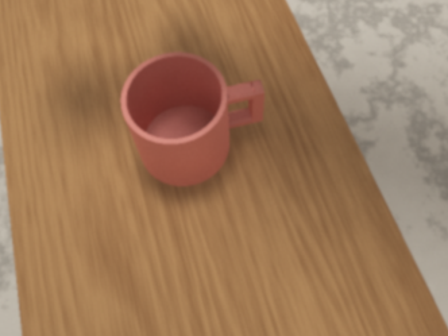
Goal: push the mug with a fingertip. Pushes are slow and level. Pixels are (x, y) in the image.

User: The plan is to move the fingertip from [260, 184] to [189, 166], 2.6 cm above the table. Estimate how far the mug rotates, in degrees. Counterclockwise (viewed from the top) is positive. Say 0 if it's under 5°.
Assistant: -38
